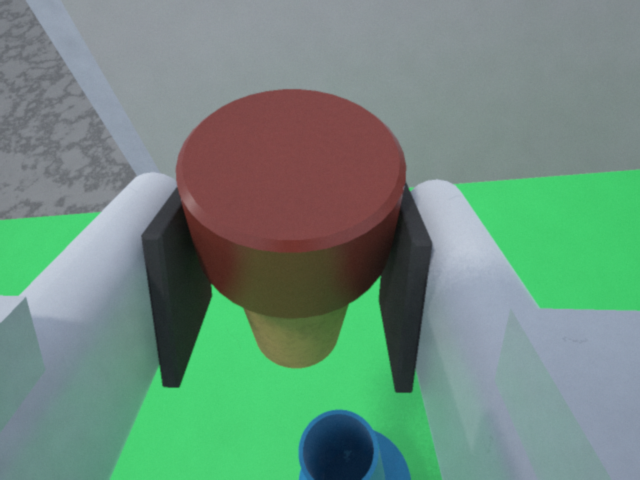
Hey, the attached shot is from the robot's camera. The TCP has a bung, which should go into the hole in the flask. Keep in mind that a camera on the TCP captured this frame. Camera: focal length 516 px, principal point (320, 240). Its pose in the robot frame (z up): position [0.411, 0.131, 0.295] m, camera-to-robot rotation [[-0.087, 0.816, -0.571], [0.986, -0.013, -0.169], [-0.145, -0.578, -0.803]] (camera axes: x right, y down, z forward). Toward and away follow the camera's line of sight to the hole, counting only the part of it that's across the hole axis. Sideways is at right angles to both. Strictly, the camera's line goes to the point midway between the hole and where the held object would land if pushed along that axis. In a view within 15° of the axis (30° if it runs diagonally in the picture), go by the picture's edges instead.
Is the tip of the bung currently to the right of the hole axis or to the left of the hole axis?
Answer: right

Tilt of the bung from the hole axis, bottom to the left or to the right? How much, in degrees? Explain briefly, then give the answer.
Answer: Bottom at (297, 328)
30 mm back along its center line: (294, 236)
If it were straight, that would be at (261, 243)
The difference has a component of 32.4 px to the right
At about 6.49 px/mm, that's 32.4 / 6.49 = 5.0 mm
Its rear end leans asin(5.0 / 30) = 10° that way, so its bottom points to the left
Final answer: left, 10 deg

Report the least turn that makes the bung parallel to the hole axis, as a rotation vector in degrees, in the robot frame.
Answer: [9, 3, 0]

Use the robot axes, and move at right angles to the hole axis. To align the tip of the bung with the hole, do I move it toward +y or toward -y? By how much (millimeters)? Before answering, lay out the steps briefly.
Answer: Move to the right ≈ -2.7 mm, along [-0.47, 0.88, 0.00]
Move away from the viewer ≈ -5.5 mm, along [-0.88, -0.47, 0.00]
y: -2.7 × 0.88 + -5.5 × -0.47 = 0.2 mm
Final answer: +y, 0.2 mm

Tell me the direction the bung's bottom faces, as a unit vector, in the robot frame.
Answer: [0.05, -0.16, -0.99]

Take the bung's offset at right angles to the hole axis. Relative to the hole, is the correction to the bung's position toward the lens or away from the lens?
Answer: Toward the lens

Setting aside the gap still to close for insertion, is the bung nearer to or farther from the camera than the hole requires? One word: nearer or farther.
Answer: farther

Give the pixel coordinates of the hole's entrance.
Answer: (338, 450)

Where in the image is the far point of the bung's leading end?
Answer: (282, 295)

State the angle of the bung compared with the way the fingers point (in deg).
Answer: 64 deg

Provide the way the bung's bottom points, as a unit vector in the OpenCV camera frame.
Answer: [-0.02, 0.61, 0.79]

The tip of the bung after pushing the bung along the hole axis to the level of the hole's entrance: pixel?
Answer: (338, 429)
